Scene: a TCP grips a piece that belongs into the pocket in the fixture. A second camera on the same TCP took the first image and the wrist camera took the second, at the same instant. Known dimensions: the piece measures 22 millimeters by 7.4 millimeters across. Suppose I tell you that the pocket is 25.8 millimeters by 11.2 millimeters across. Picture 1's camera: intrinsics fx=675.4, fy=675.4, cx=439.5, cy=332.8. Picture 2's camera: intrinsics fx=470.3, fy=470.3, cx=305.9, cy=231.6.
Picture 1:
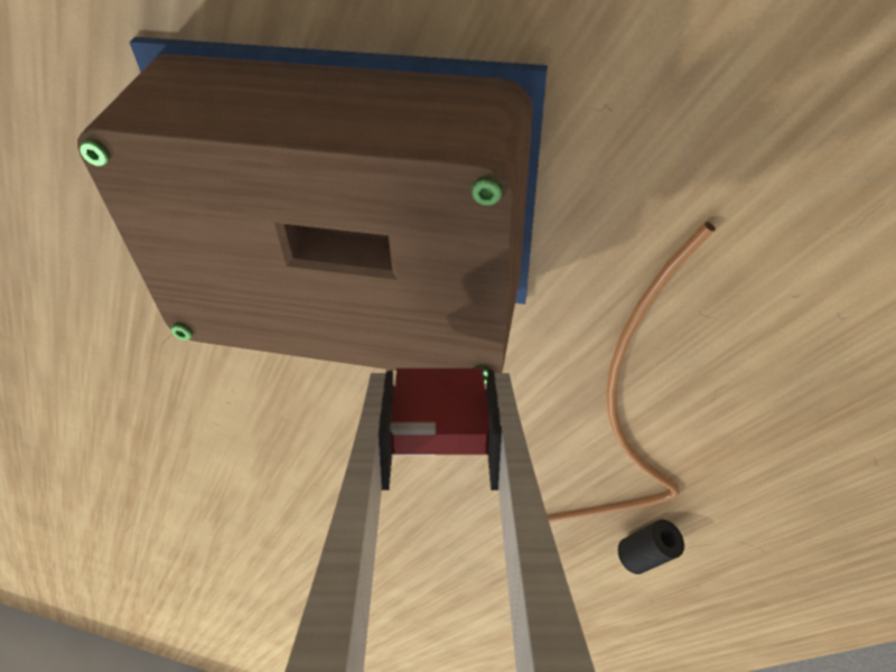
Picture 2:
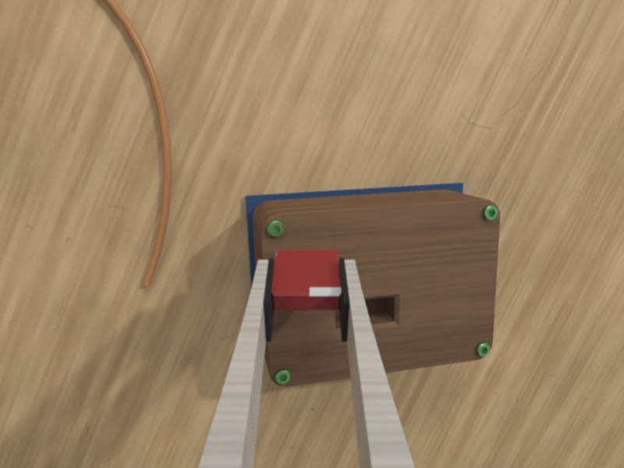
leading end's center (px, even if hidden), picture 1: [440, 378]
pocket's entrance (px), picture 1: [336, 251]
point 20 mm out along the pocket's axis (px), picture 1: [309, 311]
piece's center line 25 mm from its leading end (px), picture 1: [440, 441]
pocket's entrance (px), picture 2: [366, 313]
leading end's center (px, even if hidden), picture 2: [306, 257]
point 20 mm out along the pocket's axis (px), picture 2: [384, 334]
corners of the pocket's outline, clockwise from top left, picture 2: [335, 304], [396, 297], [395, 323], [336, 330]
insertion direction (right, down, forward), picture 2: [-0.20, -0.21, 0.96]
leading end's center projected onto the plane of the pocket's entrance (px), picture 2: [300, 249]
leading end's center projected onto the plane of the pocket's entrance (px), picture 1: [448, 345]
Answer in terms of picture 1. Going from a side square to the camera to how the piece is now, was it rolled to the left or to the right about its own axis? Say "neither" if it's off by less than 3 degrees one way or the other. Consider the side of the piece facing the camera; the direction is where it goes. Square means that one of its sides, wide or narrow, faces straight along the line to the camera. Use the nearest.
neither
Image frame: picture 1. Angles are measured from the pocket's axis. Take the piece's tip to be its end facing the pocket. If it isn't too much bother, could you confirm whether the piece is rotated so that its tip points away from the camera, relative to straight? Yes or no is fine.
Yes
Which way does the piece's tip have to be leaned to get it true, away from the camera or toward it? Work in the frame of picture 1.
Toward
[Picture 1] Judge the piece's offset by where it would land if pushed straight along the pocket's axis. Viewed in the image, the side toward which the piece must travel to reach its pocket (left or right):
Left
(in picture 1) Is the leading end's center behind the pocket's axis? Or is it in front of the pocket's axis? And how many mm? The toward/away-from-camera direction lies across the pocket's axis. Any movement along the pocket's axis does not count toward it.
behind, 20.1 mm
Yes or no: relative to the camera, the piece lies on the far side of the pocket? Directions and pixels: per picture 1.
Yes
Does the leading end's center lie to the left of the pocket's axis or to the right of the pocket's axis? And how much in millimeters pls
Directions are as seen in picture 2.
left, 27.4 mm
